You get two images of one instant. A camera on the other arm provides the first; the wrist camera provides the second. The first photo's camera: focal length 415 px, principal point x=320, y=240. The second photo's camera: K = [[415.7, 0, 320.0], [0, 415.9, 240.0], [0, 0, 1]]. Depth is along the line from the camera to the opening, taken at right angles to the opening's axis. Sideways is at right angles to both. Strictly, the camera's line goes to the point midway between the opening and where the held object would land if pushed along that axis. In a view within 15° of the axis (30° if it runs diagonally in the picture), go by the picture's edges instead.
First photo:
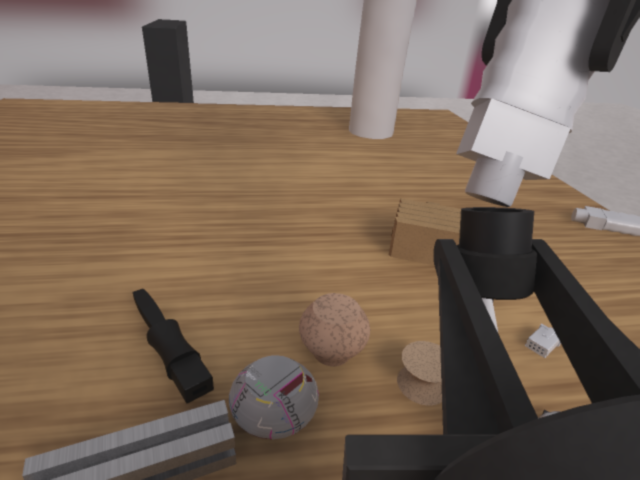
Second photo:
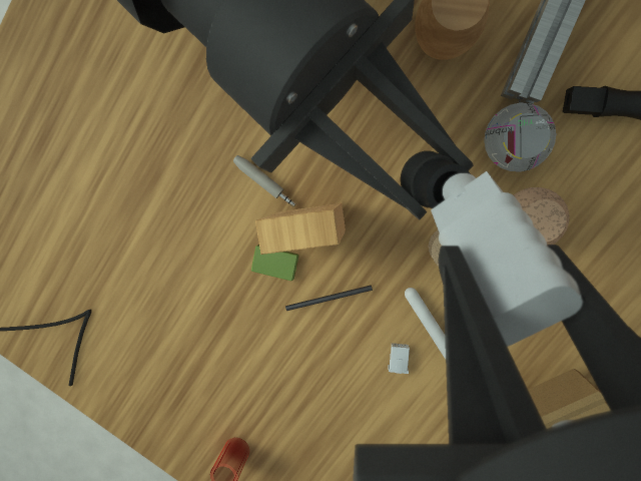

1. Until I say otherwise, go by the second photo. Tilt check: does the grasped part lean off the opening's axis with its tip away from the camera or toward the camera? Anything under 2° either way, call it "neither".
away
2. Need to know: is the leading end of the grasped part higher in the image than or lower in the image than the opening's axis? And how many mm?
higher, 1.9 mm
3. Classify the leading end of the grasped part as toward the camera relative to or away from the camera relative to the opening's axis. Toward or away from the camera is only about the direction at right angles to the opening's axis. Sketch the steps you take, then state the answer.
The second photo: tip at x=459, y=188, opening at x=449, y=189
The first photo: tip at x=487, y=199, opening at x=496, y=209
Let g be the gap along the axis, d the offset away from the second photo's camera, and s the offset downward in the second photo
s ≈ -1.9 mm
In the second photo it looks 3.2 mm out along the axis: 0.53 g + 0.85 d + 0.01 s = 3.2
In the first photo it looks 2.9 mm out along the axis: 1.0 g + 0.06 d + 0.06 s = 2.9
Solving: g = 2.9 mm, d = 2.0 mm
=> away
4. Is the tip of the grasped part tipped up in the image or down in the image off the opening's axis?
up
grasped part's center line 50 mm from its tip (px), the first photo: x=554, y=30
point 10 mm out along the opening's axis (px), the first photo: x=498, y=175
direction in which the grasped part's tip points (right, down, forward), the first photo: [-0.34, 0.94, 0.11]
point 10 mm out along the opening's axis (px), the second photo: x=462, y=195
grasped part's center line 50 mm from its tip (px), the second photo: x=504, y=273
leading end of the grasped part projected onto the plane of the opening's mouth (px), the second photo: x=456, y=186
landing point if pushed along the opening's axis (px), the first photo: x=486, y=209
